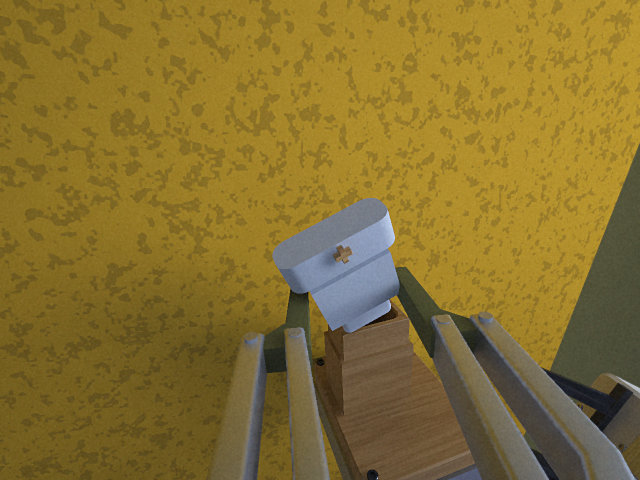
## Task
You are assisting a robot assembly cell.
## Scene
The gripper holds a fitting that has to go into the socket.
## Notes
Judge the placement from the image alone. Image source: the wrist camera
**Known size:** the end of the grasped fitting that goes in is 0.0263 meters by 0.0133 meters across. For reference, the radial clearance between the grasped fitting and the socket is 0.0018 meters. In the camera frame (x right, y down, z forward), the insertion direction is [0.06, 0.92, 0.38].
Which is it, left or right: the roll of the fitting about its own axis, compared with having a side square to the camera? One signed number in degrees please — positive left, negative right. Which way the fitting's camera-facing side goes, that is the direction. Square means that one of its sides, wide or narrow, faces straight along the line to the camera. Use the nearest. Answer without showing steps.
-7
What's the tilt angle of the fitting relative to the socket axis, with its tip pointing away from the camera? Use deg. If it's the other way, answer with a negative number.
+21
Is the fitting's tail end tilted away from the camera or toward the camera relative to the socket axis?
Toward
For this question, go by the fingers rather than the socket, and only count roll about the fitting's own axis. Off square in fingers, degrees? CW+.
-16°
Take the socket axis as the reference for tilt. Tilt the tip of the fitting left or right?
Left
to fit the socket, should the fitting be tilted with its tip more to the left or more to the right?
left
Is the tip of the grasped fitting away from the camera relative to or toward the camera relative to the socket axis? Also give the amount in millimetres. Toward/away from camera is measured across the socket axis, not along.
Toward, 10 mm
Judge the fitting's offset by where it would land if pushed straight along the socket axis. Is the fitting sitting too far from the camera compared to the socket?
No
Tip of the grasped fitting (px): (364, 313)
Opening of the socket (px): (366, 313)
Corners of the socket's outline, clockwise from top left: (335, 311), (384, 299), (399, 316), (347, 329)
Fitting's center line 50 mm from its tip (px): (334, 244)
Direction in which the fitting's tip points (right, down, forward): [0.33, 0.71, 0.62]
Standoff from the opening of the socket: 7 mm
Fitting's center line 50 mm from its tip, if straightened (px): (363, 220)
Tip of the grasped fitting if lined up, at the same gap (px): (366, 302)
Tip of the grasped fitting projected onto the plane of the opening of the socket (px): (364, 325)
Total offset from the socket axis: 10 mm
